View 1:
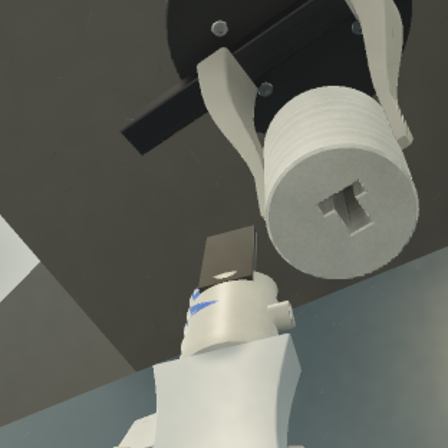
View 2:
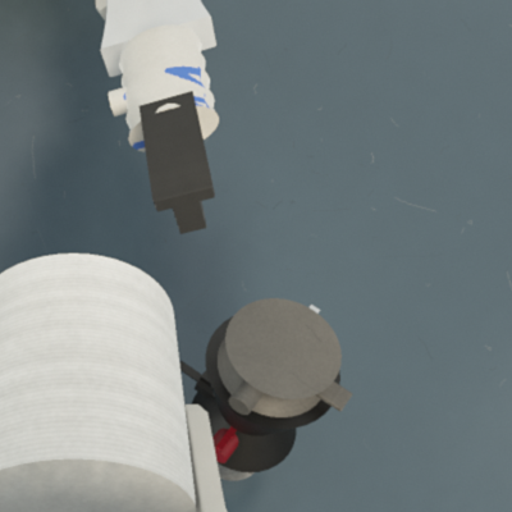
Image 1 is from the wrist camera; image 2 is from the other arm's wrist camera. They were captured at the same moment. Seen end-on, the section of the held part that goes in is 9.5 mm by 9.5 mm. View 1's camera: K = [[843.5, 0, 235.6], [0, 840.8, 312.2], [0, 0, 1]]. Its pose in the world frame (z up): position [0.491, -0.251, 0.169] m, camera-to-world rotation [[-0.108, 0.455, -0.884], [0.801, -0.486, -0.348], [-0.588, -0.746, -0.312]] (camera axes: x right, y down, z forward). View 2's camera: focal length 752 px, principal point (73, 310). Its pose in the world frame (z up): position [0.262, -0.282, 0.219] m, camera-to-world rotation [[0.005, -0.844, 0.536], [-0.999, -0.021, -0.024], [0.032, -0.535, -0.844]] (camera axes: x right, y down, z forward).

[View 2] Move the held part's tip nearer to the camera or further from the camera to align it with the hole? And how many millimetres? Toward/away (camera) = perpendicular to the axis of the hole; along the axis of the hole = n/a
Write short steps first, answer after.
View 2: tip at (188, 213), hole at (61, 321)
View 1: tip at (237, 251), hole at (350, 211)
Let g be the gap along the axis, d the offset away from view 2's camera, and s the offset to the right in view 2
s ≈ 21.3 mm
In view 2 it looks 17.6 mm out along the axis: 0.76 g - 0.64 d + 0.08 s = 17.6
In view 1 it looks 3.0 mm out along the axis: 0.47 g + 0.85 d + 0.23 s = 3.0
Solving: g = 13.0 mm, d = -9.4 mm
Answer: 9.4 mm further

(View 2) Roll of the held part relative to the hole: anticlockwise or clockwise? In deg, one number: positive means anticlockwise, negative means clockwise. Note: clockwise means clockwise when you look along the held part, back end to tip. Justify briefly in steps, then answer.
Across its tip, its midline runs from (160, 220) to (216, 206)
Matched to the hole, that would run from (160, 214) to (216, 212)
So it's rolled about 18° clockwise
Answer: -18

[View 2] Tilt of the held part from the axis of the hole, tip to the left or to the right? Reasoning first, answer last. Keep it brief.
Tip at (188, 213)
50 mm back along its center line: (154, 27)
If it were straight, that would be at (163, 49)
The difference has a component of 8.7 px to the left
At about 5.02 px/mm, that's 8.7 / 5.02 = 1.7 mm
Its back end leans asin(1.7 / 50) = 2° that way, so its tip points to the right
Answer: right

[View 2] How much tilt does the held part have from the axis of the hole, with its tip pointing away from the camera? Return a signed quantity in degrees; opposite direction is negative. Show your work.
Tip at (188, 213)
50 mm back along its center line: (154, 27)
If it were straight, that would be at (163, 49)
The difference has a component of 24.5 px nearer to the camera
At about 4.62 px/mm, that's 24.5 / 4.62 = 5.3 mm
Its back end leans asin(5.3 / 50) = 6° that way, so its tip points further from the camera
Answer: 6
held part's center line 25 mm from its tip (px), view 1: (232, 311)
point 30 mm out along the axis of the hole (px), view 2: (62, 199)
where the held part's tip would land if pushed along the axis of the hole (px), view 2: (197, 272)
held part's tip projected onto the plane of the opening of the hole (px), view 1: (238, 220)
